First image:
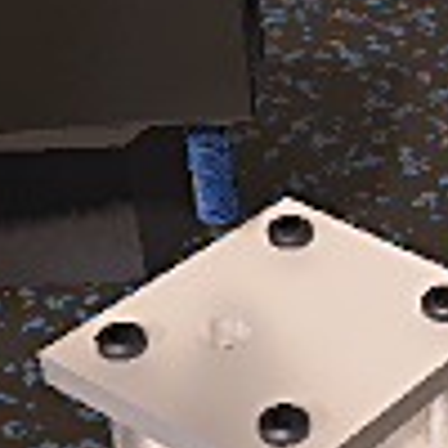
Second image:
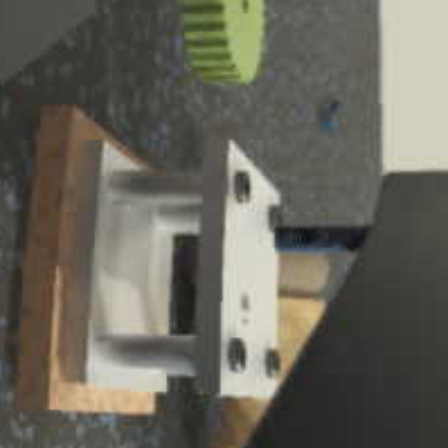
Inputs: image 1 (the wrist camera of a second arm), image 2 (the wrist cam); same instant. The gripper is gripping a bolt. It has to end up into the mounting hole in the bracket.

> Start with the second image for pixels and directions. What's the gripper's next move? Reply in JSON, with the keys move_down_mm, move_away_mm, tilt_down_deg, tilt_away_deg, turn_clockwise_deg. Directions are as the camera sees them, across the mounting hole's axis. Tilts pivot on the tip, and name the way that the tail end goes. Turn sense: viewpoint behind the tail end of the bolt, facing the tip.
{"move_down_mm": 9.7, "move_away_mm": 6.7, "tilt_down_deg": 0, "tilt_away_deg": 0, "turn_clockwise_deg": 0}
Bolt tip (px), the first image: [217, 213]
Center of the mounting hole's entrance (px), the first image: [222, 332]
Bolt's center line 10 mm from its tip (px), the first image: [206, 128]
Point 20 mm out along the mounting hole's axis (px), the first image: [199, 159]
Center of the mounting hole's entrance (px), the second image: [245, 307]
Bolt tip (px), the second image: [276, 239]
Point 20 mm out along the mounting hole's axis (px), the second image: [383, 307]
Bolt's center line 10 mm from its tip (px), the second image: [348, 239]
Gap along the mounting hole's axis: 6.3 mm
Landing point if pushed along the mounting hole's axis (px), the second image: [231, 239]
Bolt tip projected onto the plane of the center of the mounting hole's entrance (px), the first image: [223, 264]
